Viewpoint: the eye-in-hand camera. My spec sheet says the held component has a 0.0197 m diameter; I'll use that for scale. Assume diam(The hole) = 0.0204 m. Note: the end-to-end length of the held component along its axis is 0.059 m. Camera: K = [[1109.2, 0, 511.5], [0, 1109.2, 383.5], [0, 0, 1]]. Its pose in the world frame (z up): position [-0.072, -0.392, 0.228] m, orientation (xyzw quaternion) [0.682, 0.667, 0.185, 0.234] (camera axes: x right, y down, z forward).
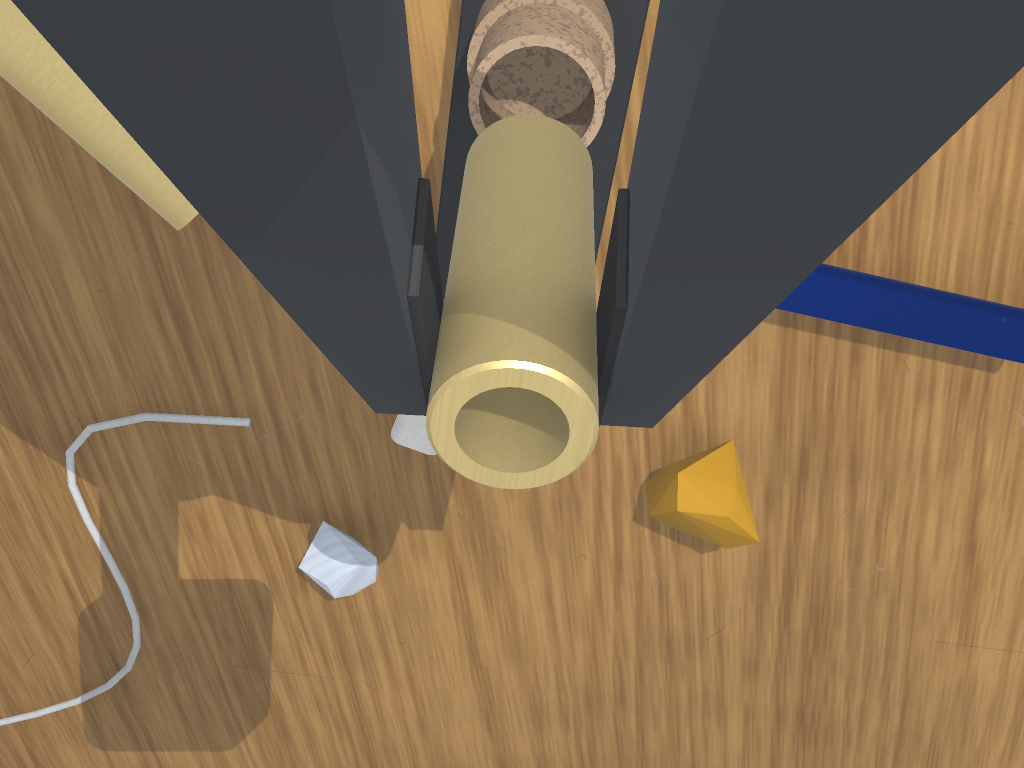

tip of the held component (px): (528, 173)
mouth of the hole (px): (536, 103)
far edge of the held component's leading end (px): (522, 227)
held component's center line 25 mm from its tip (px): (522, 263)
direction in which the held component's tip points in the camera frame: [0.04, -0.64, 0.77]
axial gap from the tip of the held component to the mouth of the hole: 28.9 mm
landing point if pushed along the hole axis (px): (536, 105)
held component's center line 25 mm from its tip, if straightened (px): (520, 248)
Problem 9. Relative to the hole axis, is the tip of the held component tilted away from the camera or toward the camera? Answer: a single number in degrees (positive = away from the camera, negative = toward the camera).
-5
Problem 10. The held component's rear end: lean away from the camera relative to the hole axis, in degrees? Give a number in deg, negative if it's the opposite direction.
5
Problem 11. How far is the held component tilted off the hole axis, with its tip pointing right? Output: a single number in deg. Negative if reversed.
-1
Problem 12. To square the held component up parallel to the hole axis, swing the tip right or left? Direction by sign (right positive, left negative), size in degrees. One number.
1
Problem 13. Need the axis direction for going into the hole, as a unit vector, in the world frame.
[0.00, 0.00, -1.00]
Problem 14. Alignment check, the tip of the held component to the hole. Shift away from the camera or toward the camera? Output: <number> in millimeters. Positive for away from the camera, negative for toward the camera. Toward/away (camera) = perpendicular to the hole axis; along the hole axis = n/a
-0.3
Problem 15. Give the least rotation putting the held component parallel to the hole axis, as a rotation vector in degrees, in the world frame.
[1, -5, 0]
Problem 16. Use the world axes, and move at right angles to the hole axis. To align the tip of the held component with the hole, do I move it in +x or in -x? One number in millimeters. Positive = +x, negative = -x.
-0.3
